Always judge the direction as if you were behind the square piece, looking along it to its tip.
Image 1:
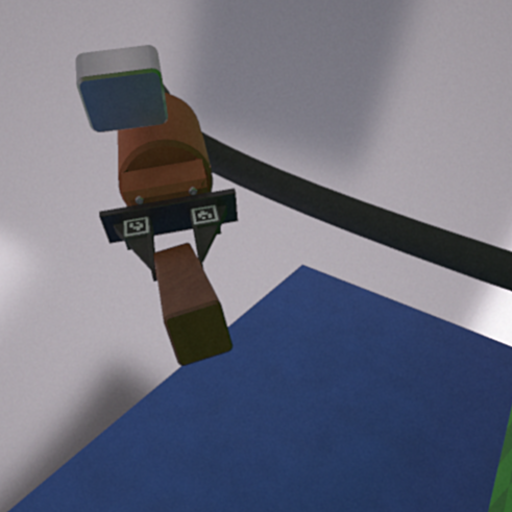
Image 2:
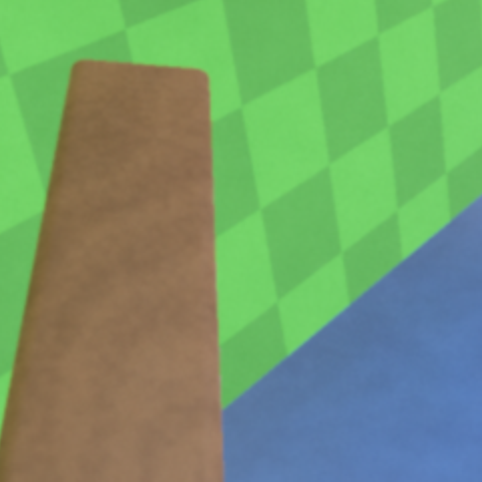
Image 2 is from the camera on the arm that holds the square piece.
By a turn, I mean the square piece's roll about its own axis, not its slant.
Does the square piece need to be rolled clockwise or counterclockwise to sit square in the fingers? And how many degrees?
Counterclockwise, 5.9°
